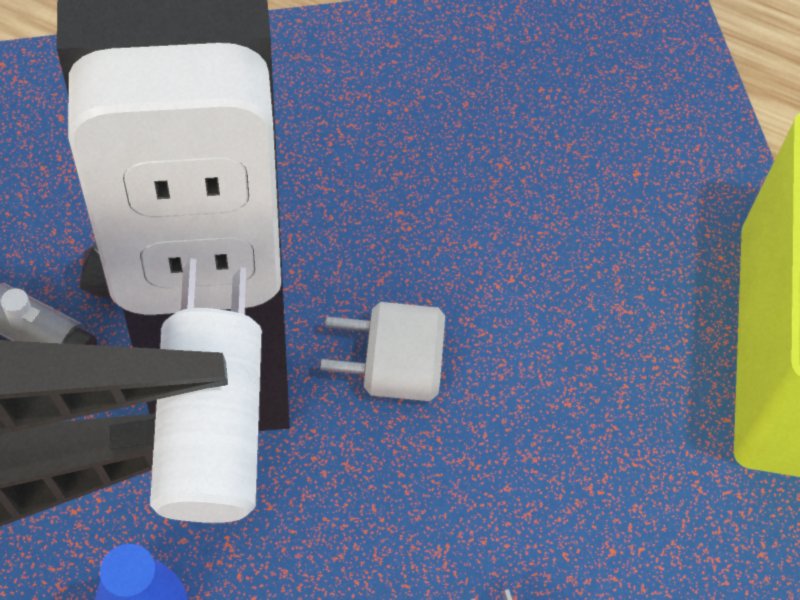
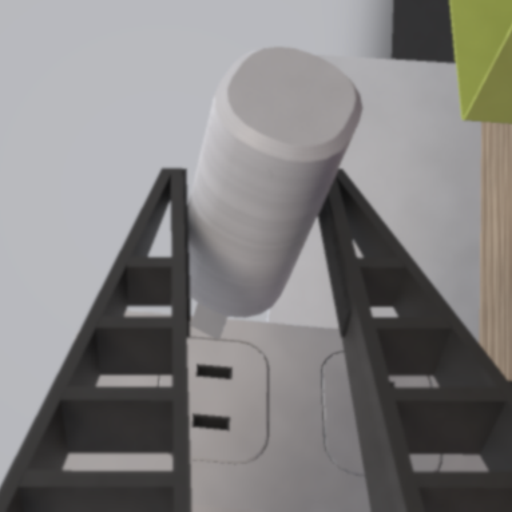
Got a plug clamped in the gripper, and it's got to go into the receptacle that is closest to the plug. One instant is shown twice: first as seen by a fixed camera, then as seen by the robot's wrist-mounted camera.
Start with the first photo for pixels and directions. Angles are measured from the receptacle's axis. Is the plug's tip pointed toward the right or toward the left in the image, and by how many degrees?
Toward the right, 5°
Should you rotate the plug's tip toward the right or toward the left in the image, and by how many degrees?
Toward the left, 5°
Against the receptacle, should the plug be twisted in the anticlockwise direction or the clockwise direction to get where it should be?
anticlockwise
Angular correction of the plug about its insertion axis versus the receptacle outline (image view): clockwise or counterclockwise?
counterclockwise
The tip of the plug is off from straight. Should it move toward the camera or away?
away
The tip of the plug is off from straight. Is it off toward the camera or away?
toward
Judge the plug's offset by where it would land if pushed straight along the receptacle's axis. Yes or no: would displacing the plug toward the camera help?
No
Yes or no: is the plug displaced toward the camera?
Yes
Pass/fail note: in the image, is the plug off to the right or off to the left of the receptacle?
Off to the right
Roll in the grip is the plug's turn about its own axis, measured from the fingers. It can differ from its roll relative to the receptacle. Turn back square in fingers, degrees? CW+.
-27°
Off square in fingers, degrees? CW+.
+27°
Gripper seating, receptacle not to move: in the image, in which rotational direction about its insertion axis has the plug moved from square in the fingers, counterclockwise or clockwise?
Clockwise
